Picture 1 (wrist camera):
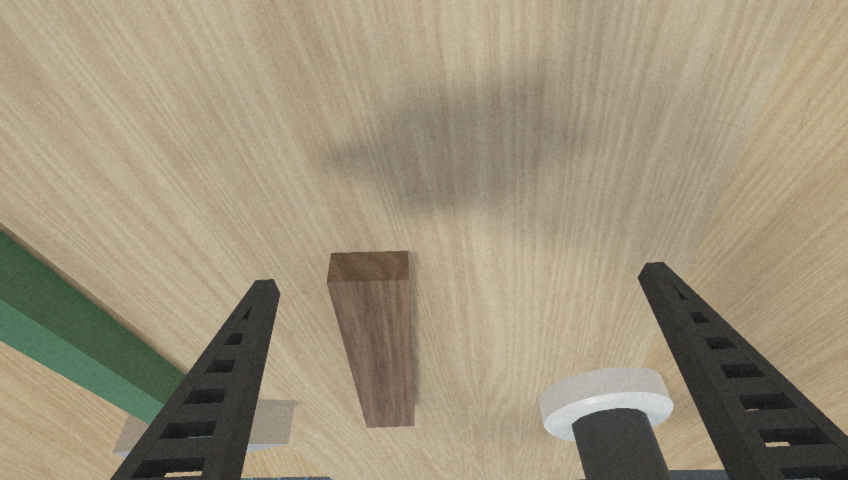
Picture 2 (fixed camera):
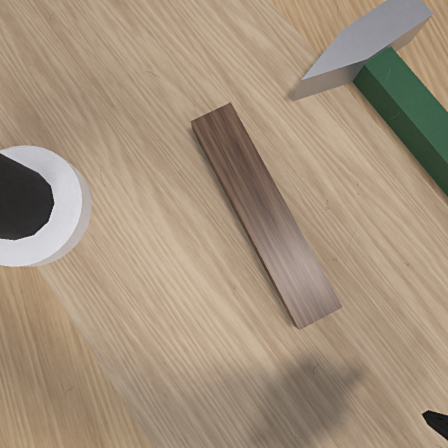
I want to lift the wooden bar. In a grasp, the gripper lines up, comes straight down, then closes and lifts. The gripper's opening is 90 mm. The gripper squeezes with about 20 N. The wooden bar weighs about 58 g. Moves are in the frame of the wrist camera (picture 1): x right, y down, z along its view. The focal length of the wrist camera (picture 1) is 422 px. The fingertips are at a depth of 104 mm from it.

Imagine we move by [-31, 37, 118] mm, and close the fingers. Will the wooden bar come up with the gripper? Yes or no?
Yes

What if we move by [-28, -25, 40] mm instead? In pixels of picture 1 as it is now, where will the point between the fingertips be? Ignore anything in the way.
[367, 195]

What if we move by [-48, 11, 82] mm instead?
[335, 287]

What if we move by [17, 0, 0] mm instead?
[529, 278]

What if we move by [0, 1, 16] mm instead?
[455, 275]

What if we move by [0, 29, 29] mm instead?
[452, 362]
